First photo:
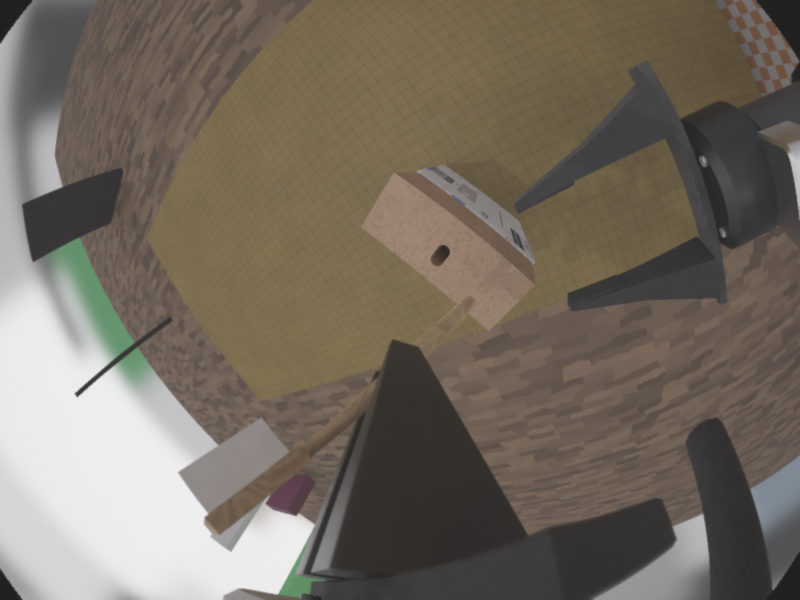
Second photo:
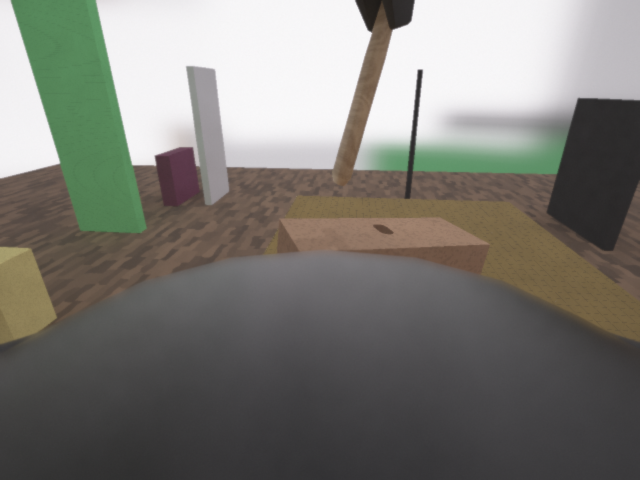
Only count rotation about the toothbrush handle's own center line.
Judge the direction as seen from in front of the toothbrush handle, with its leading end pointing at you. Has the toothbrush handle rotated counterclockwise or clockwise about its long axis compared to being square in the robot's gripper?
counterclockwise
